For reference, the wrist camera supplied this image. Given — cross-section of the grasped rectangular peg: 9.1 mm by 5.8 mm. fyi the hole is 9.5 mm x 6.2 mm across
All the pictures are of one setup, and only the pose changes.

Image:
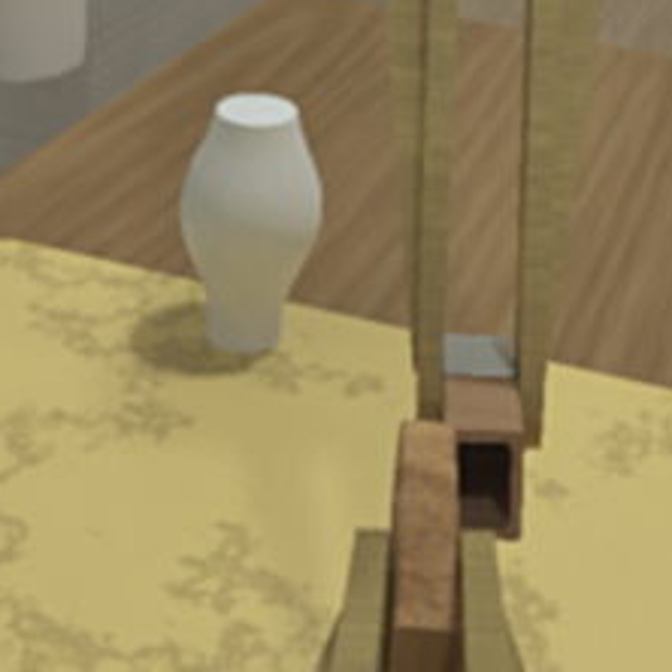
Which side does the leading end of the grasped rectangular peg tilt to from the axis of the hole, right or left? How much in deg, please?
0 degrees
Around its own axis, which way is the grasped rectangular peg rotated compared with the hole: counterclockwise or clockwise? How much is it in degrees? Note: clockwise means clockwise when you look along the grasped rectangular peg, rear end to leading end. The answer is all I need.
Clockwise, 5 degrees
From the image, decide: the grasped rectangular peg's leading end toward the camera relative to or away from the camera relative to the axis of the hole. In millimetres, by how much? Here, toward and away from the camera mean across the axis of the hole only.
Toward, 4.5 mm

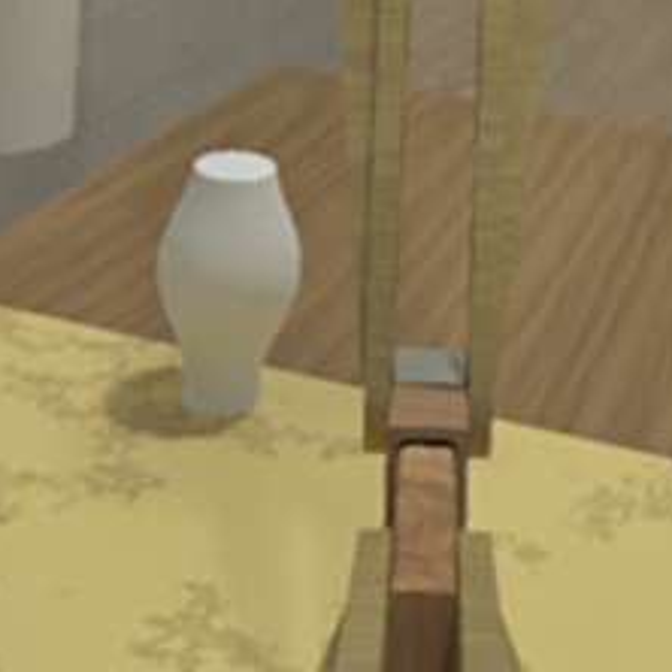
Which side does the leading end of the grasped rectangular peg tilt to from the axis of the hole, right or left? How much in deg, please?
0 degrees
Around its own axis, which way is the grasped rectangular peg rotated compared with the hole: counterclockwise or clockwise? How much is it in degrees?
0 degrees
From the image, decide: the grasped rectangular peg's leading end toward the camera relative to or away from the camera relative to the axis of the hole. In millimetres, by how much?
0.0 mm

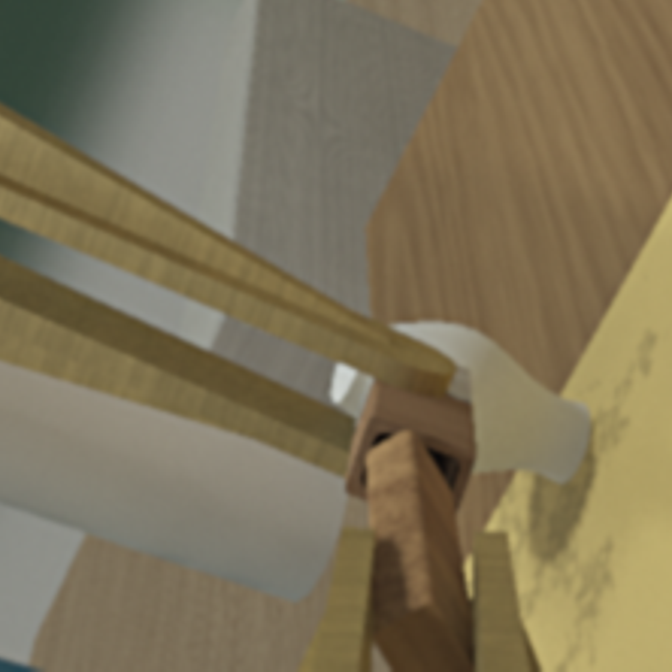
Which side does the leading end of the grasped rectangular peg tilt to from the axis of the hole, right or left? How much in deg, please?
Left, 4 degrees
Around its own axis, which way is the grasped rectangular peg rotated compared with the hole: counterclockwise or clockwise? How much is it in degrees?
Clockwise, 40 degrees
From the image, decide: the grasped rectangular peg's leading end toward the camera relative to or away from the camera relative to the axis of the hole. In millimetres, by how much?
Toward, 0.2 mm

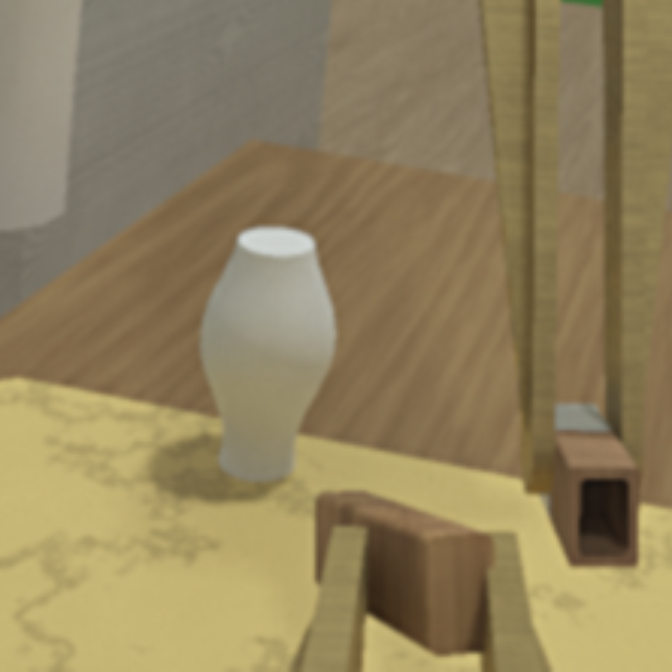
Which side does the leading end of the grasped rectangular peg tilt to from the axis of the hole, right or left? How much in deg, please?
Left, 19 degrees
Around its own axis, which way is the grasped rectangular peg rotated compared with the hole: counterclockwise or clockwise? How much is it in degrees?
0 degrees
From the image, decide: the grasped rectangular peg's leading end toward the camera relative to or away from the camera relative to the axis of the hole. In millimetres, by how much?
Toward, 16.5 mm

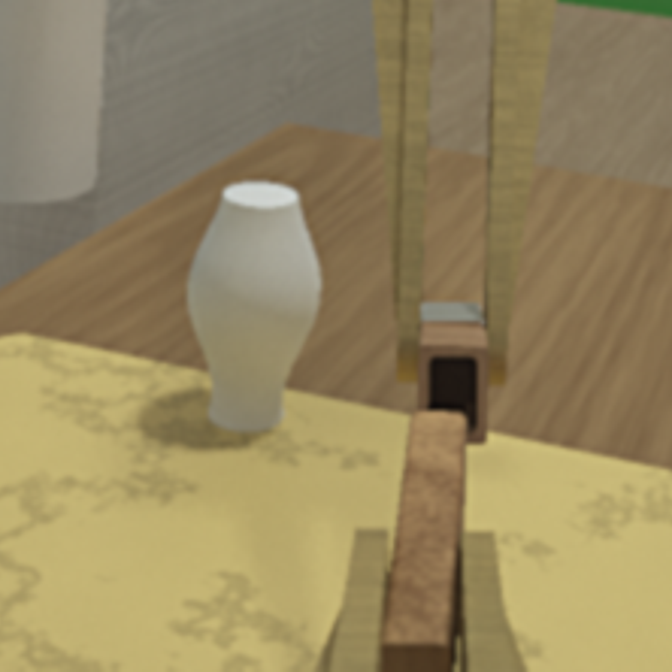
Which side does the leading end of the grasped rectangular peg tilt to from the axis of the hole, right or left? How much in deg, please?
Right, 3 degrees
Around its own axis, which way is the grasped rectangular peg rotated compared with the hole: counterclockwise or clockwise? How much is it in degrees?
Counterclockwise, 1 degree
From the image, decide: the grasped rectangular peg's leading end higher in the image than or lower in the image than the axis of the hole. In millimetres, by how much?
Higher, 1.5 mm

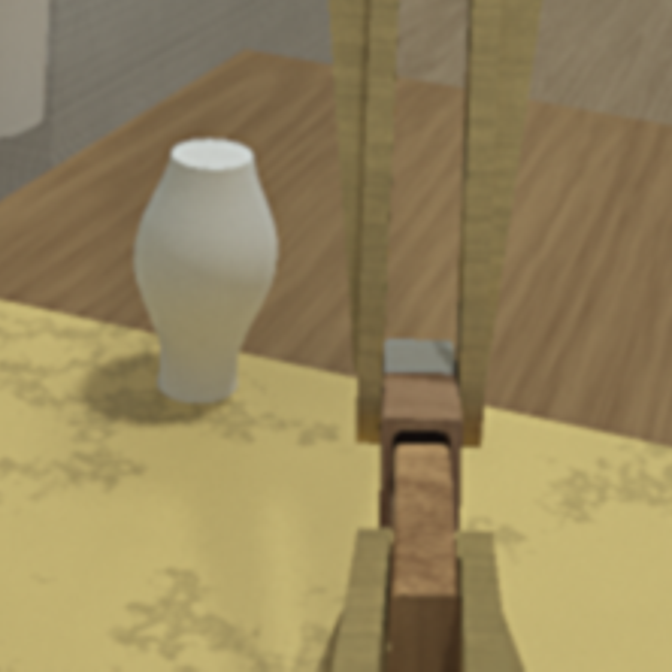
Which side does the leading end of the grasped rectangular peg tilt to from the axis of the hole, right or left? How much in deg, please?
0 degrees
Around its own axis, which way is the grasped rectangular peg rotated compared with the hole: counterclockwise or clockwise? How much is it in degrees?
0 degrees
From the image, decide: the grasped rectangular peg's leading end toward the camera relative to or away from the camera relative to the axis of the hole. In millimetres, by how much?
0.0 mm

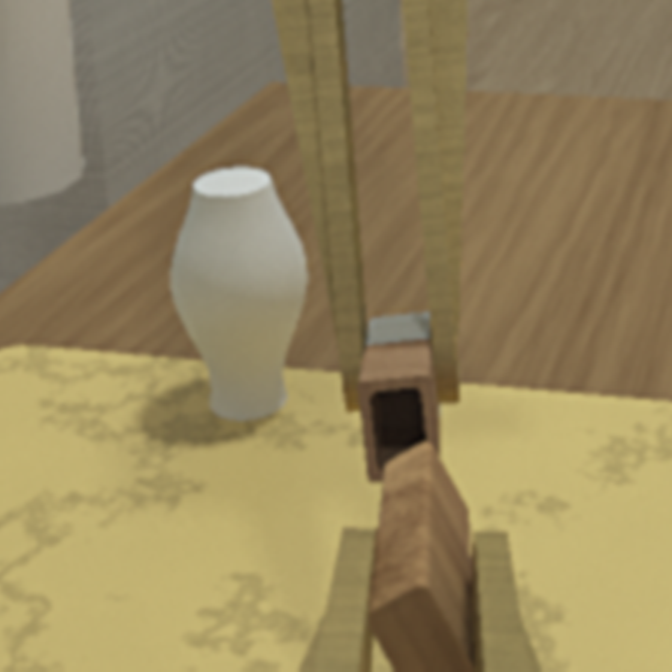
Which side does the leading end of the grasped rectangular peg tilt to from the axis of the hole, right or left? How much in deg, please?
0 degrees
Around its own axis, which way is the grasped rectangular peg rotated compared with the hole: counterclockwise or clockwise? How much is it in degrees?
Counterclockwise, 23 degrees
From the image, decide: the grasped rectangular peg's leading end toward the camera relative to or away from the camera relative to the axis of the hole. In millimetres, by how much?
Toward, 0.5 mm
